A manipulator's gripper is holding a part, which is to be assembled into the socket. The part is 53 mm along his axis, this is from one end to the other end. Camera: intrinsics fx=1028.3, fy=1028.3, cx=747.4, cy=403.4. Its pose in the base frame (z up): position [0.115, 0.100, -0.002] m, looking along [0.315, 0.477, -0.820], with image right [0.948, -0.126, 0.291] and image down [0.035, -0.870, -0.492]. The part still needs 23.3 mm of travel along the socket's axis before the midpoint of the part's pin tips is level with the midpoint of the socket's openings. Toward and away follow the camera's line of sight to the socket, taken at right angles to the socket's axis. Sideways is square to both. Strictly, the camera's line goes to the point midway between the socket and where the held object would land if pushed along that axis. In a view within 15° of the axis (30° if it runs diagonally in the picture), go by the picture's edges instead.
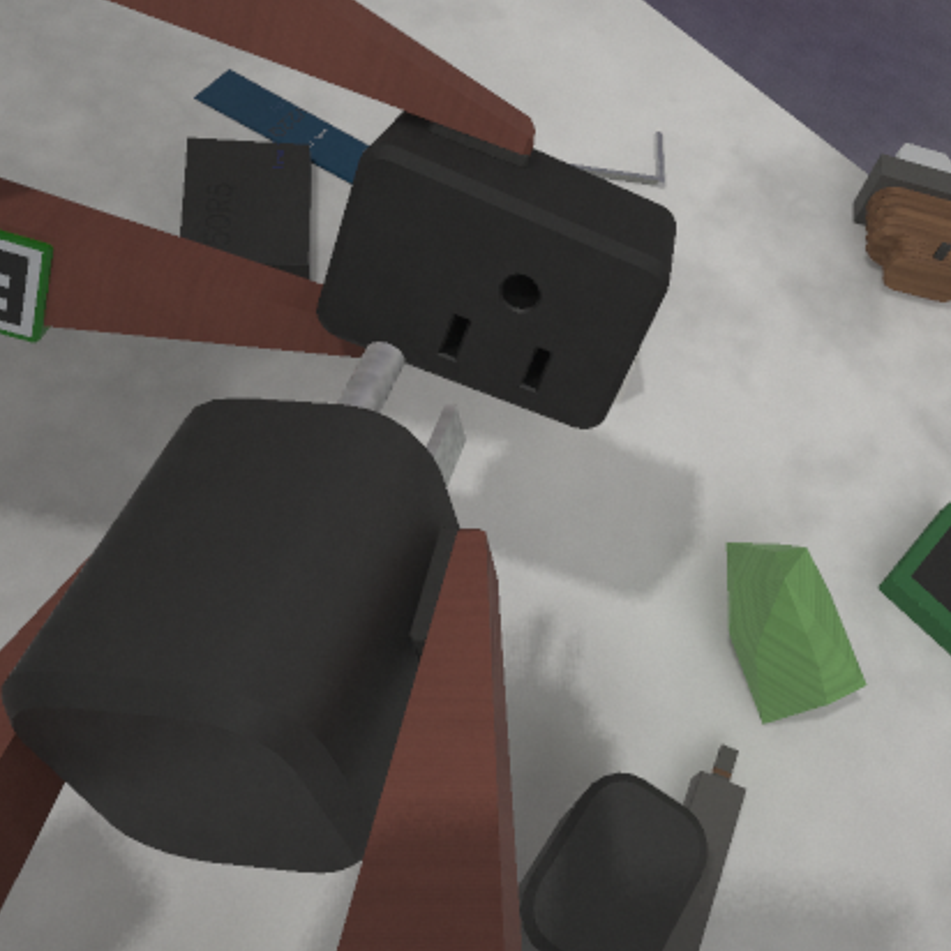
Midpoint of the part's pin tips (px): (398, 388)
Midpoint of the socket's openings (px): (506, 326)
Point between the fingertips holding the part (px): (311, 549)
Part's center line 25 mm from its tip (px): (319, 548)
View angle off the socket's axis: 30 degrees
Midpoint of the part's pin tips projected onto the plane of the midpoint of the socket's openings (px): (443, 305)
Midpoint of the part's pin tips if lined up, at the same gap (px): (472, 411)
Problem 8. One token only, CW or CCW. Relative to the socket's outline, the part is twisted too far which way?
CCW
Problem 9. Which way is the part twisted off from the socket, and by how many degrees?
Counterclockwise, 26°
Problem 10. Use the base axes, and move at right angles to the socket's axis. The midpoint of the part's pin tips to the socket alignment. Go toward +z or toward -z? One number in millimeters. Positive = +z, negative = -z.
-0.4
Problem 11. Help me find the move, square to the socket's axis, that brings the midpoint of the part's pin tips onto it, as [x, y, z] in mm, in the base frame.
[8.9, -2.7, -0.4]
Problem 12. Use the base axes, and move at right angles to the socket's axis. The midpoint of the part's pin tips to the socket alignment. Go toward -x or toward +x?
+x
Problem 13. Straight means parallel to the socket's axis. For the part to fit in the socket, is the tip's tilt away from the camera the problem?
No
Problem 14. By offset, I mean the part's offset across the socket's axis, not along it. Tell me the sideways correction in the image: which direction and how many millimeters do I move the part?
Right, 9.2 mm
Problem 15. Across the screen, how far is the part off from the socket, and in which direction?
9.2 mm to the left
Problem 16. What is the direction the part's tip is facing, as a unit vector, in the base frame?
[0.30, 0.93, -0.20]
